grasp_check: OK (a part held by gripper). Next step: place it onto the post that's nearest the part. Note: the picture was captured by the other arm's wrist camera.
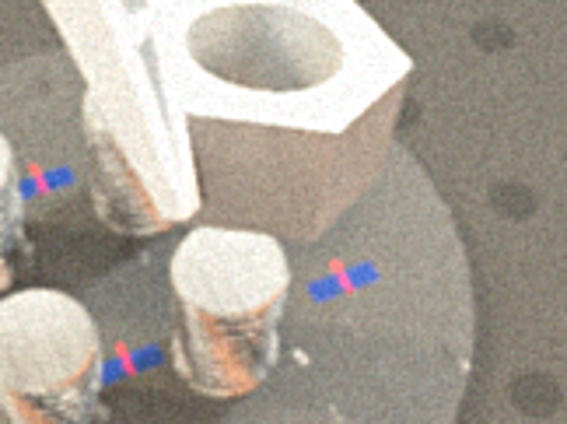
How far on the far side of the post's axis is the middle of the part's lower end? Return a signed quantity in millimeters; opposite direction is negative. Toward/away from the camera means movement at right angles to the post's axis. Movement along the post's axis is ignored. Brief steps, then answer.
Leading end at (246, 157), post at (230, 265)
Gap along the axis ≈ 41.6 mm
Pushed straight on, it lands at (233, 293)
Its miss has a component of 27.3 px closer to the camera
Scale that way ≈ 4.23 px/mm
Offset = 27.3 / 4.23 = 6.5 mm
Answer: -6.5

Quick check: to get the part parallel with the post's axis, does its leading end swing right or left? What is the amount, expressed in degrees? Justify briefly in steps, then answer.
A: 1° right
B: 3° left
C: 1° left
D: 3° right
Leading end at (246, 157)
20 mm back along its center line: (264, 47)
If it were straight, that would be at (255, 68)
The difference has a component of 7.1 px right
At about 6.72 px/mm, that's 7.1 / 6.72 = 1.1 mm
Its rear end leans asin(1.1 / 20) = 3° that way, so its leading end points left
Answer: D

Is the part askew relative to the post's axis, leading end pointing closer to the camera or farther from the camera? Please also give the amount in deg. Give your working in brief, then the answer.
If it were straight, the part would be seen about 39° from end-on
It's seen about 54° from end-on
Its rear end leans 54 - 39 = 15° farther from the camera, so its leading end points closer to the camera
Answer: closer, 15°

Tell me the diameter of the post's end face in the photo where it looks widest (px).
108 px

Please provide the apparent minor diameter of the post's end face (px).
90 px

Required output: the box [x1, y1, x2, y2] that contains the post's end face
[176, 221, 284, 312]

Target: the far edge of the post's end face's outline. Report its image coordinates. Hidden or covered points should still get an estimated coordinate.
(234, 221)

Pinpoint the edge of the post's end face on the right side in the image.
(284, 270)

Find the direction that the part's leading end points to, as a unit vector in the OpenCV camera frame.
[-0.08, 0.63, 0.77]

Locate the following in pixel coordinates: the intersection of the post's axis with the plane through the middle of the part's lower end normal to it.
(242, 125)
